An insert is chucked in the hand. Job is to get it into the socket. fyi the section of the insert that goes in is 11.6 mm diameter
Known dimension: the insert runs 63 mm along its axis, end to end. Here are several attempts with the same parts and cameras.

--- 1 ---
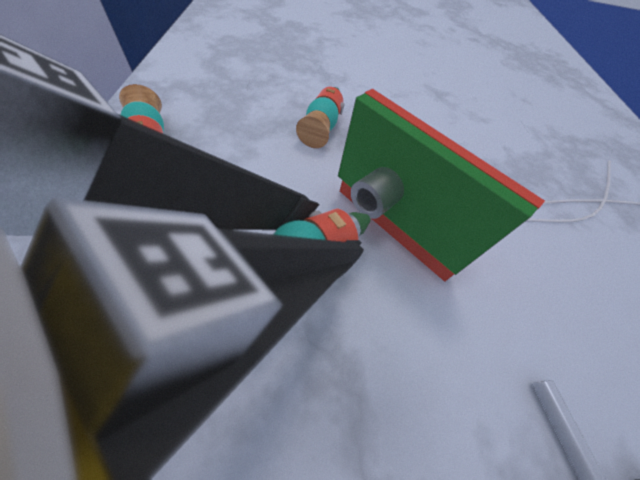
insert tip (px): [367, 218]

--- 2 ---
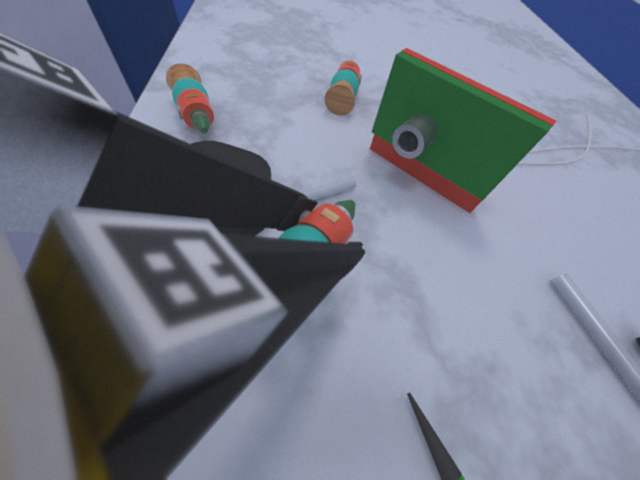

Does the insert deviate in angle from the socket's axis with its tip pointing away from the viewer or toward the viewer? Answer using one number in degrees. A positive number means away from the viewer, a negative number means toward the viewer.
+5
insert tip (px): [351, 203]

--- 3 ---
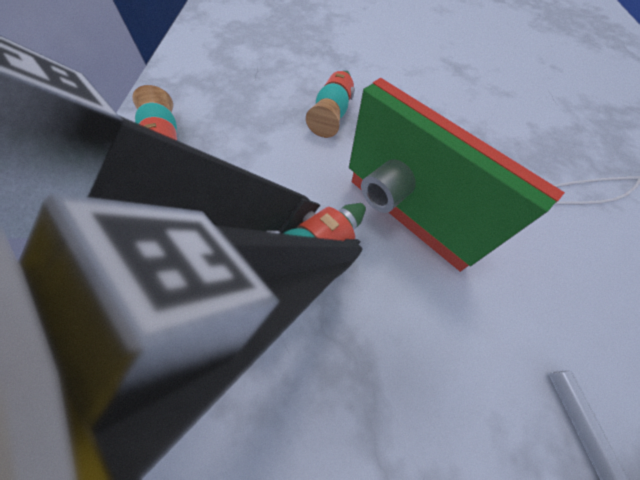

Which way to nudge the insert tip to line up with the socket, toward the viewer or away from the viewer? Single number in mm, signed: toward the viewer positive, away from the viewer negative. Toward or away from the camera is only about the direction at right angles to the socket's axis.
0.0

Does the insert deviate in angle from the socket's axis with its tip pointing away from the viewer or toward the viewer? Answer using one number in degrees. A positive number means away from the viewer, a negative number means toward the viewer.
0
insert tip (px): [362, 206]

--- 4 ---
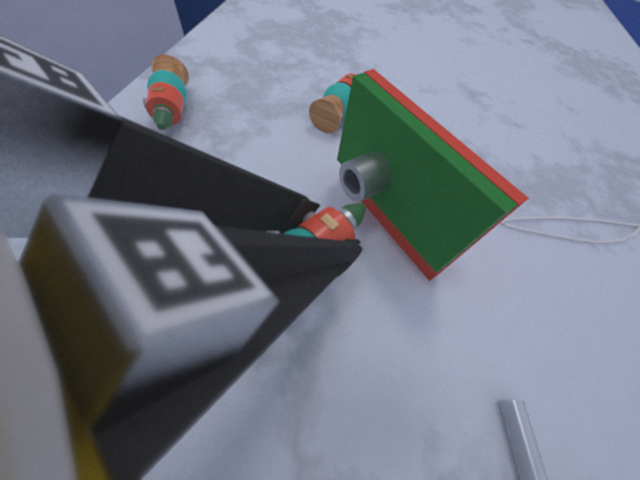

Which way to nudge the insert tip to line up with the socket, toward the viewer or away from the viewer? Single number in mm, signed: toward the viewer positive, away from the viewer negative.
-3.7

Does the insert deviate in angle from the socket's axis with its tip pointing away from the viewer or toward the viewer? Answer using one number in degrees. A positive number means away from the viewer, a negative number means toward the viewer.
+2
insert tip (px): [362, 206]

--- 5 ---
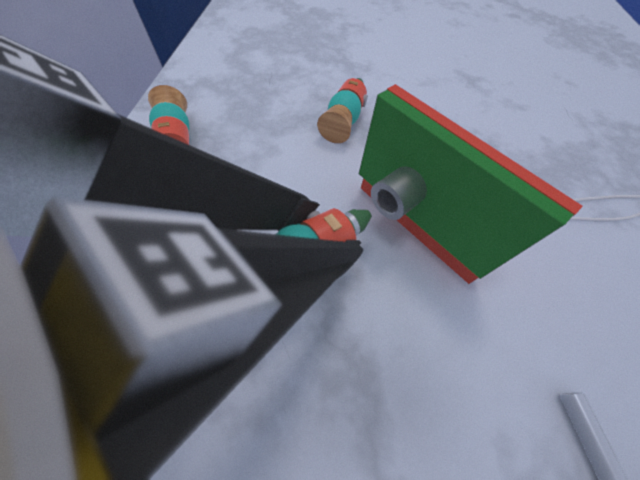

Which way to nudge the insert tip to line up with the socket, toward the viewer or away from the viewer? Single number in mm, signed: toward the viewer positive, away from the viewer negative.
+2.0
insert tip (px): [368, 214]

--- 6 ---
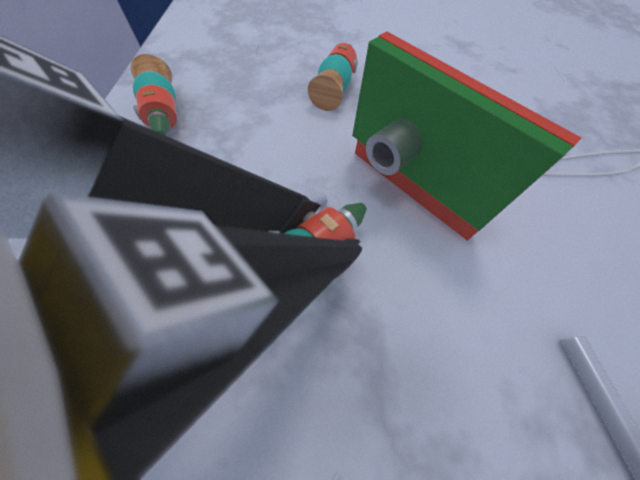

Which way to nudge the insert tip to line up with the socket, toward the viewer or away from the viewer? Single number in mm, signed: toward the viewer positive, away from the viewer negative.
+7.2

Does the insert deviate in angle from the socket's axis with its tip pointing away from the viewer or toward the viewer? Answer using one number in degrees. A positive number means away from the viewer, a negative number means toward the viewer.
-1
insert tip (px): [363, 206]

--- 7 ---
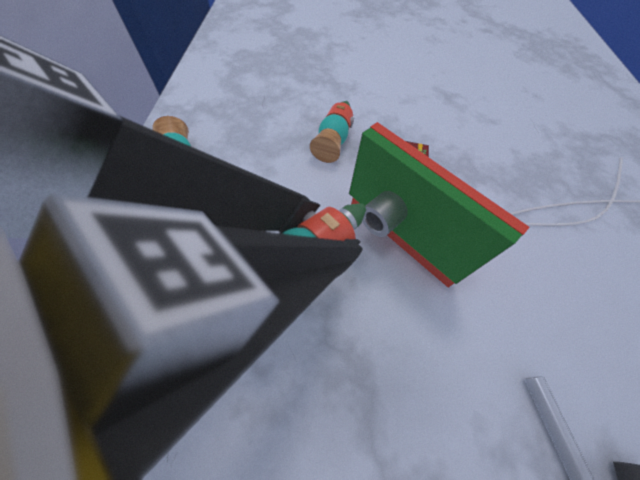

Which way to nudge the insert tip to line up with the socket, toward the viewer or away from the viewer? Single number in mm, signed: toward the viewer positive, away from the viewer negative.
-19.9

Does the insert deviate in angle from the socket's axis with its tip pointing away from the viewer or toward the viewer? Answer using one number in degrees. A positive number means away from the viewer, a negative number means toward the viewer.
0
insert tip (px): [362, 207]

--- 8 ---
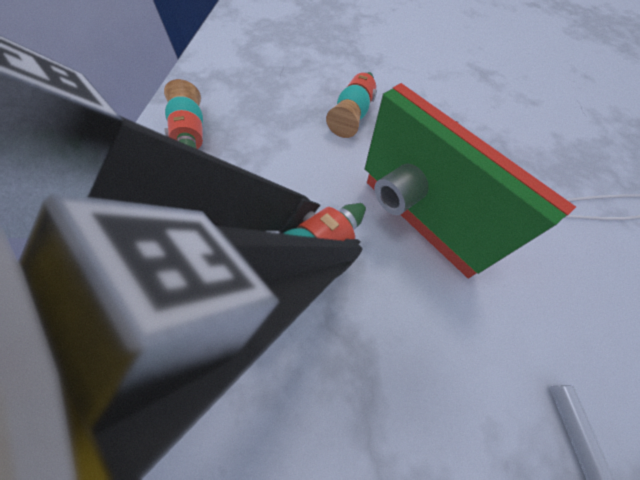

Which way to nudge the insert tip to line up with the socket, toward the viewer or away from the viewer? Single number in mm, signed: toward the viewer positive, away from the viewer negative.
-2.2

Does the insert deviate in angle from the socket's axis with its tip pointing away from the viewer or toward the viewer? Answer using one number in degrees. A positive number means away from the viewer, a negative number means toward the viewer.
+3
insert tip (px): [362, 206]
